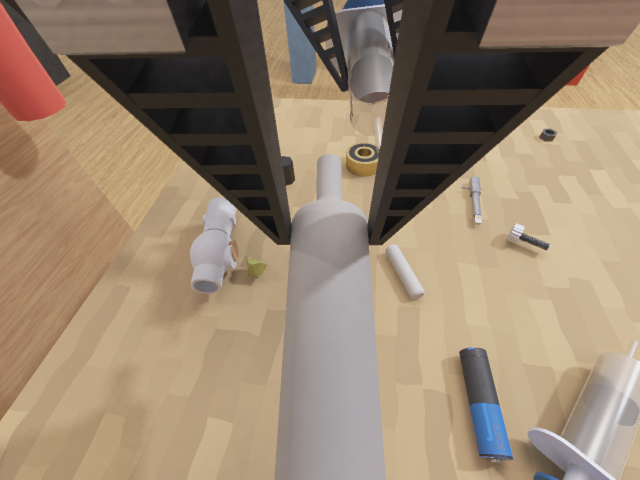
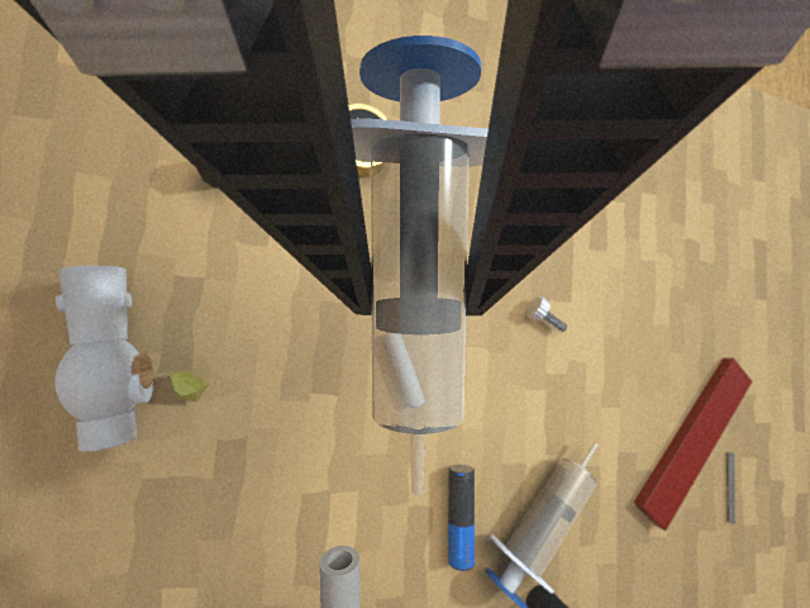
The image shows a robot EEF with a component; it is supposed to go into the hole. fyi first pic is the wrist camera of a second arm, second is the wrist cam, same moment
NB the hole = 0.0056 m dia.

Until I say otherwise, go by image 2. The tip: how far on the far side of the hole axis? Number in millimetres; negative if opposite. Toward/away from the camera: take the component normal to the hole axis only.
9
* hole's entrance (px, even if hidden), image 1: [329, 162]
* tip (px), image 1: [380, 150]
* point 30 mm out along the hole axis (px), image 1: [329, 106]
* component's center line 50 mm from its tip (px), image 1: [371, 70]
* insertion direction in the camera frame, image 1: [-0.01, 0.88, -0.48]
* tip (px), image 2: [417, 491]
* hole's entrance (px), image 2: [339, 559]
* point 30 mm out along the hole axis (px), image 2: [337, 428]
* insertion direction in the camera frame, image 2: [0.00, 0.99, 0.11]
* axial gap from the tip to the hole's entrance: 10 mm
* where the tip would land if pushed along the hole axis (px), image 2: [416, 529]
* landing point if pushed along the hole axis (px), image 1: [382, 169]
